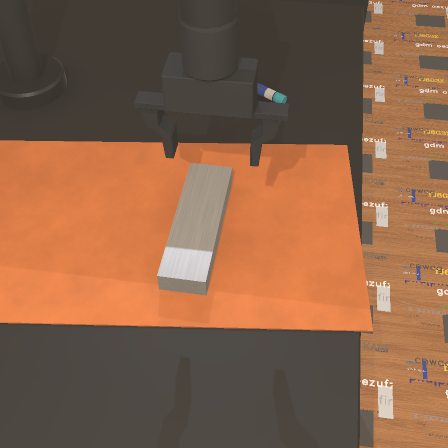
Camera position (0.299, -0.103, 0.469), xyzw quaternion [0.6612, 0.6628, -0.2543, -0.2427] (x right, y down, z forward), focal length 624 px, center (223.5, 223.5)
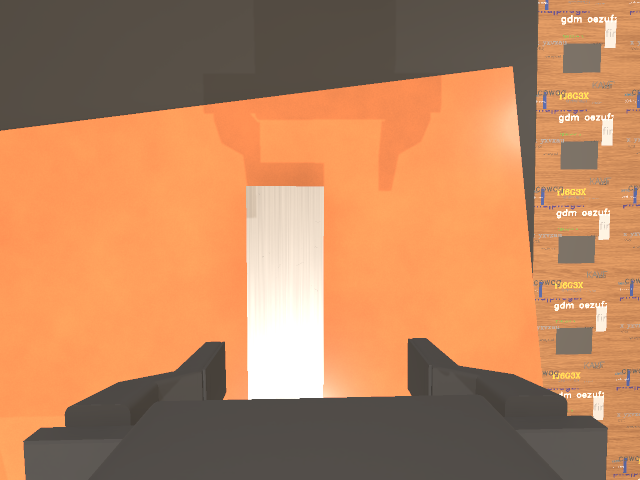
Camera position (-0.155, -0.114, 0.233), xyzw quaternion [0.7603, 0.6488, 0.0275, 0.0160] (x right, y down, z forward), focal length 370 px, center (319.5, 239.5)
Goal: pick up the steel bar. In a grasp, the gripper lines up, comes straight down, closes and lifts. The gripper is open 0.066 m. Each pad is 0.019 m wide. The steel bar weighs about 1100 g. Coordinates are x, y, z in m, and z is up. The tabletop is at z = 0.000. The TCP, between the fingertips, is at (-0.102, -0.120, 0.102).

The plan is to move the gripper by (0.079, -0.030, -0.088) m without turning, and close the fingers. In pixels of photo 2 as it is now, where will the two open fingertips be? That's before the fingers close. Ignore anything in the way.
(232, 441) and (340, 438)

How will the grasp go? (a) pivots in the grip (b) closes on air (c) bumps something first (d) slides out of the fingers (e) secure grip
a

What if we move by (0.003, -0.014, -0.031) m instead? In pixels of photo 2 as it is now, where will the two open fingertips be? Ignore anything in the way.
(211, 349) and (359, 346)

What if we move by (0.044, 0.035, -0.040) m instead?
(333, 410) and (470, 407)
